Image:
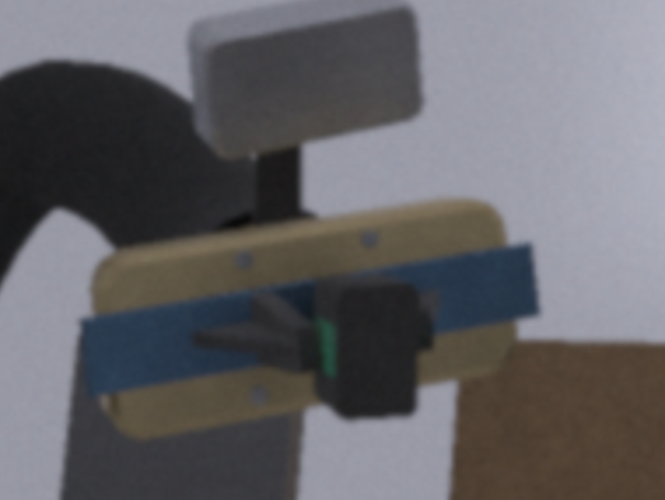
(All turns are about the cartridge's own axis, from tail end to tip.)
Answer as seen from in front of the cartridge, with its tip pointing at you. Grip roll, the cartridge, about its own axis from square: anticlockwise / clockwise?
clockwise
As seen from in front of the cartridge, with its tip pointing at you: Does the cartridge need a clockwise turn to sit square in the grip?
no
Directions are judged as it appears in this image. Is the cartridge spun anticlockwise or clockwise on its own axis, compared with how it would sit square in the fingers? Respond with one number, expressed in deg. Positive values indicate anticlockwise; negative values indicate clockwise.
-7
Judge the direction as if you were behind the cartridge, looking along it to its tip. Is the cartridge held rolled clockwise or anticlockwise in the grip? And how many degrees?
7° anticlockwise
